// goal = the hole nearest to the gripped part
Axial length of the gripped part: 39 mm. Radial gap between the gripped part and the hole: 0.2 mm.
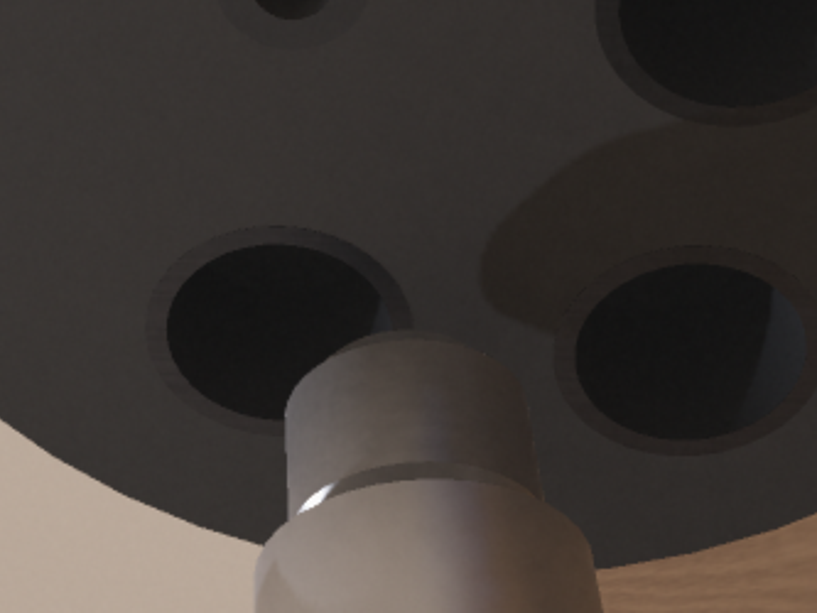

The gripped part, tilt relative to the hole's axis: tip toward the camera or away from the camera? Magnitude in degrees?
Toward, 11.0 degrees
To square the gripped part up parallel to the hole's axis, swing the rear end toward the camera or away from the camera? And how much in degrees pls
Toward, 11.0 degrees
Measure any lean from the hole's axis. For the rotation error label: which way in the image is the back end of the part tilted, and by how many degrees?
Right, 2.2°
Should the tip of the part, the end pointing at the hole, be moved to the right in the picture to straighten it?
Yes
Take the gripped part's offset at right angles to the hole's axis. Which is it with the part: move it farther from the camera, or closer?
Move it farther from the camera, 2.7 mm.
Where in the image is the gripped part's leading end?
(402, 381)
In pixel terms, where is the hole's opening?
(278, 334)
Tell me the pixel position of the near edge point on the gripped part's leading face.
(403, 330)
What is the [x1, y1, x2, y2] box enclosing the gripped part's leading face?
[320, 330, 485, 430]
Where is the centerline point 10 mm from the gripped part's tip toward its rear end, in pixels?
(416, 516)
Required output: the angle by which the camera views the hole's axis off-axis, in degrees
44.1 degrees
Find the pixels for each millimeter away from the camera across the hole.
9.9
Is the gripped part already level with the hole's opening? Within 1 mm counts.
No
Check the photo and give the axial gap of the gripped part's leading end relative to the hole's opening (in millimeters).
7.4 mm
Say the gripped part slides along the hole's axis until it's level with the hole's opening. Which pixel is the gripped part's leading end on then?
(397, 307)
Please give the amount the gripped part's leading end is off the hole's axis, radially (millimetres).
9.7 mm
